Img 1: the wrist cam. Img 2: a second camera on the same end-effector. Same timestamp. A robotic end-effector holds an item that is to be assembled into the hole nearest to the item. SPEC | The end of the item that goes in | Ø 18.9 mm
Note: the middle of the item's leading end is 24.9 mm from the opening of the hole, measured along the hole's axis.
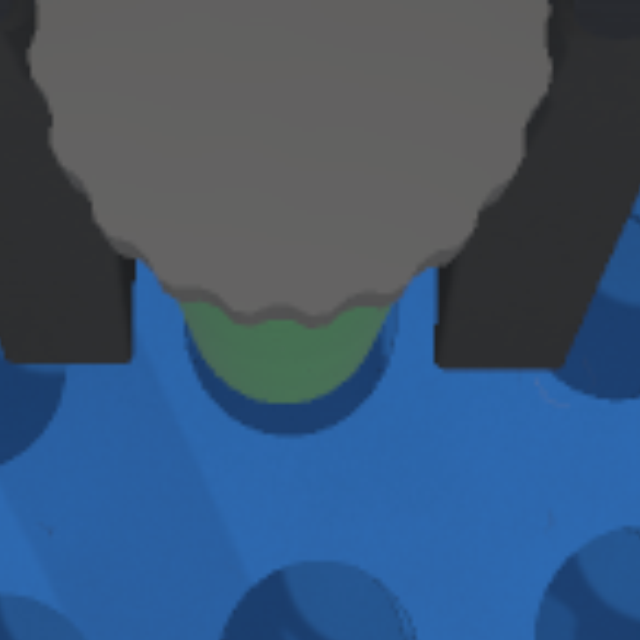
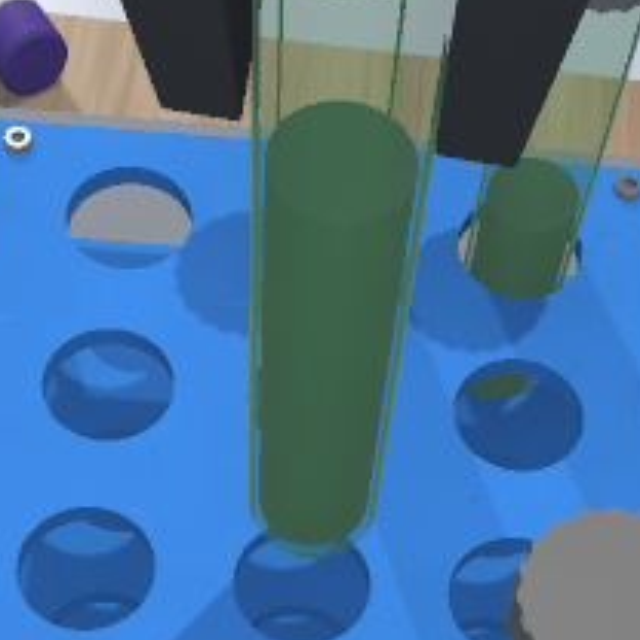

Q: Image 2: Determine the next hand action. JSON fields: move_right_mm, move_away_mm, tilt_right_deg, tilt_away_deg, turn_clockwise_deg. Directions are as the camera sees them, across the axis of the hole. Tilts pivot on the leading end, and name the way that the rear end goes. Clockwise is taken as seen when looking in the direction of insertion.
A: {"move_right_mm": -0.6, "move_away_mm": 0.1, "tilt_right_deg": 0, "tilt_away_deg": 0, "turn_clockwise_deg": 0}
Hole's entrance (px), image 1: (290, 321)
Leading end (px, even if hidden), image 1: (284, 297)
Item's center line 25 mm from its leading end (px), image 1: (285, 268)
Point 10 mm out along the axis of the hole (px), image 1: (290, 312)
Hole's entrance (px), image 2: (302, 583)
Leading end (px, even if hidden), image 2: (312, 503)
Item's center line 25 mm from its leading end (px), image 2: (321, 403)
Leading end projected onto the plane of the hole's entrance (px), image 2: (305, 583)
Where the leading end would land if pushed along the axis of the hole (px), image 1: (284, 320)
